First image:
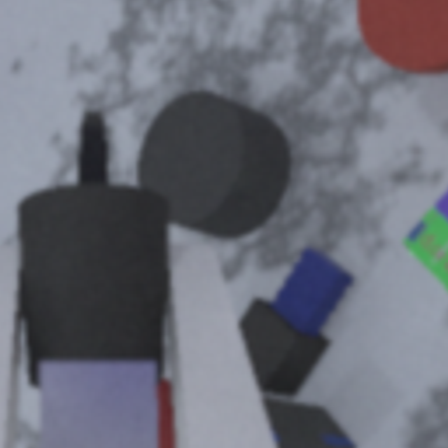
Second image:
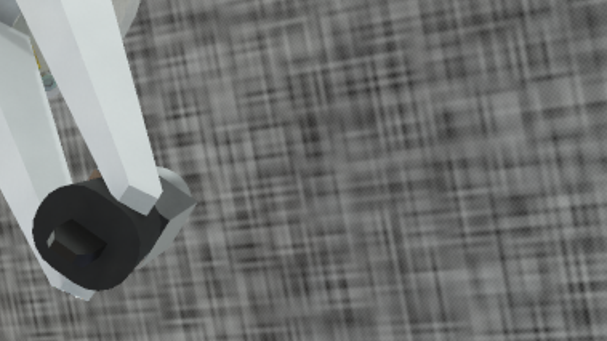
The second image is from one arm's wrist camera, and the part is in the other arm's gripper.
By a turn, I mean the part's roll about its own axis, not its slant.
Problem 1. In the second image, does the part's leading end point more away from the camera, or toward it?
Toward
